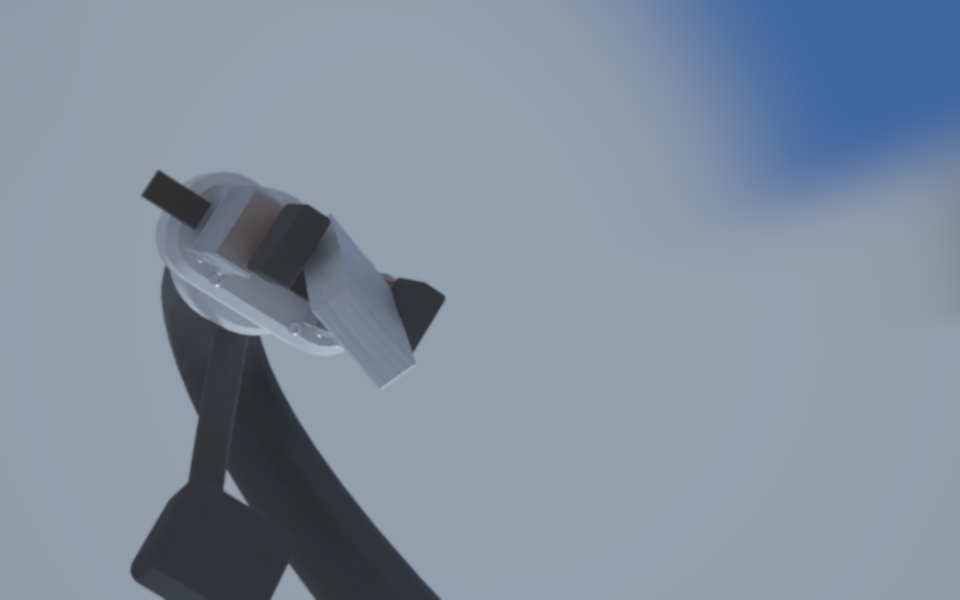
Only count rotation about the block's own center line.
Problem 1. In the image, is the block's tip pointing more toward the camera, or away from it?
toward
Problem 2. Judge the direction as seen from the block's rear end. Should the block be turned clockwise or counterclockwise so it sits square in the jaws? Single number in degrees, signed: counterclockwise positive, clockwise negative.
-18
